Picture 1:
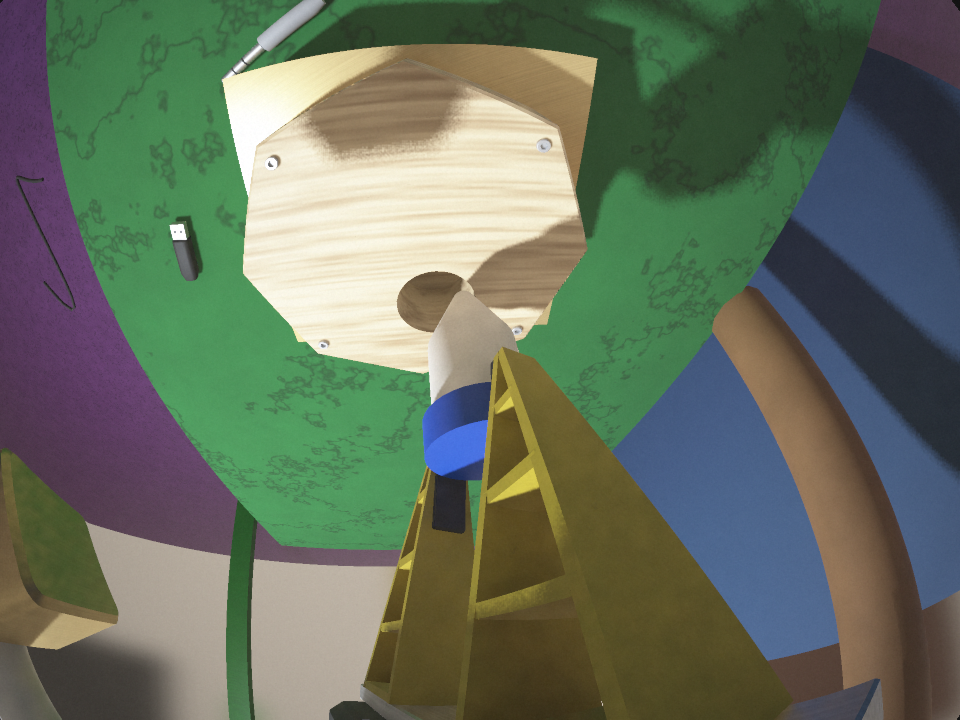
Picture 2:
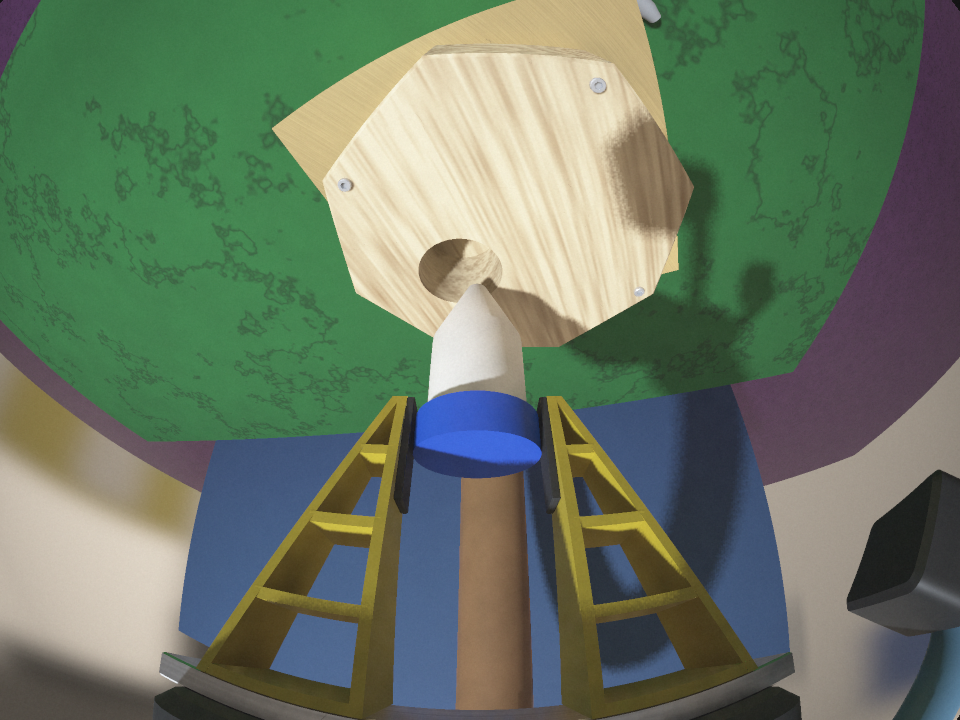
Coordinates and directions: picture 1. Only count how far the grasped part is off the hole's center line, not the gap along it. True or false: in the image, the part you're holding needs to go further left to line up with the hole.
True
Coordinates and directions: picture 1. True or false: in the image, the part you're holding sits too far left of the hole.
False
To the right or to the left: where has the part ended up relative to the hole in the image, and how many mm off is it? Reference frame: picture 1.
To the right, 10.4 mm
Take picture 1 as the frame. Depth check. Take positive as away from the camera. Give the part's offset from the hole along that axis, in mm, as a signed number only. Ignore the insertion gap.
-1.2
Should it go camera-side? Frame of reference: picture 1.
No.
